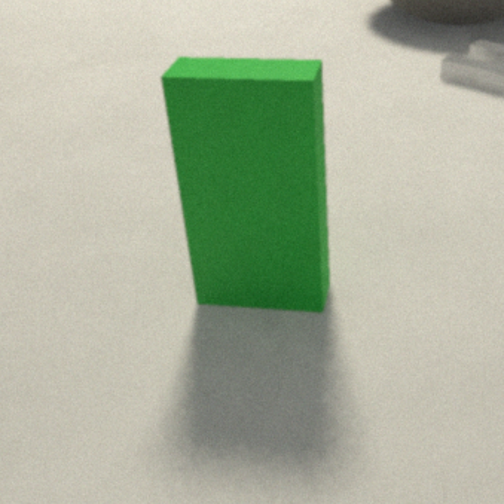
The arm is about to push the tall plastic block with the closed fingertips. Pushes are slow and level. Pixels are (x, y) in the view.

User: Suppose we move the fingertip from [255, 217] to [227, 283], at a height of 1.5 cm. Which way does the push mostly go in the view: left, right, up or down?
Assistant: down

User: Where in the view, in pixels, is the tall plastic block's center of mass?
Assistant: [254, 191]

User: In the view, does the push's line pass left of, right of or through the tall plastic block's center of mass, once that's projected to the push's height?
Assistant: Left of it

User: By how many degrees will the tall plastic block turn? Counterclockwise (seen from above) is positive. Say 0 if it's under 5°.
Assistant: 55
